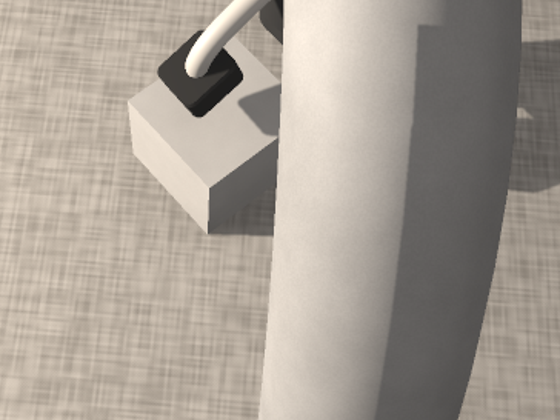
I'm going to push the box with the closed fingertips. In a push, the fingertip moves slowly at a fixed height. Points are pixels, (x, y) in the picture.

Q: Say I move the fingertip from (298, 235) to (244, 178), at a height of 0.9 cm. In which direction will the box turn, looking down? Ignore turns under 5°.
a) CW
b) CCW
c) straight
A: c
